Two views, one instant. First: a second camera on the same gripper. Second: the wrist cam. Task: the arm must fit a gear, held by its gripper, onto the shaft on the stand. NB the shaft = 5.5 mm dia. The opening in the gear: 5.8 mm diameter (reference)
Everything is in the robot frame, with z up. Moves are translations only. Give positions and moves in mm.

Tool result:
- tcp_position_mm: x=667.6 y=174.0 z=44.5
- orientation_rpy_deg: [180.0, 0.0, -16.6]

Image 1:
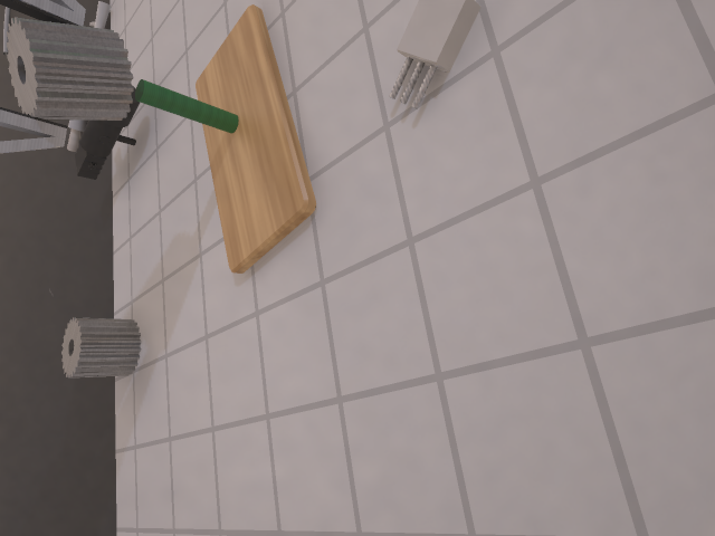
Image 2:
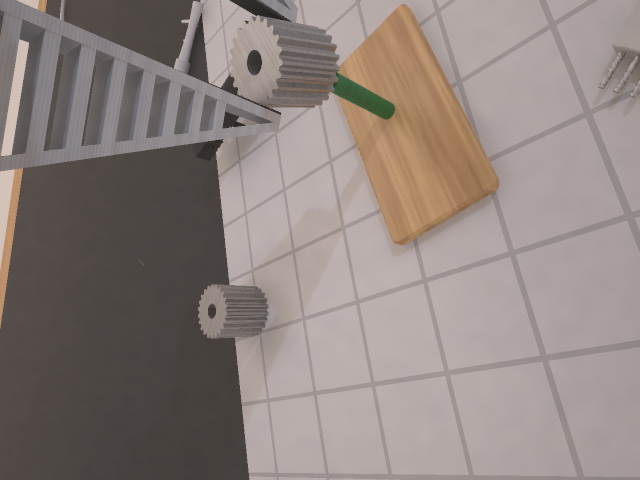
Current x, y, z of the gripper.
x=667.6 y=174.0 z=44.5

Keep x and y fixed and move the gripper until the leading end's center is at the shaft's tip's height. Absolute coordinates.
x=667.6 y=174.0 z=39.4

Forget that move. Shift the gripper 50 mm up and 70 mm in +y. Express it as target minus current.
x=0.0 y=70.0 z=50.0
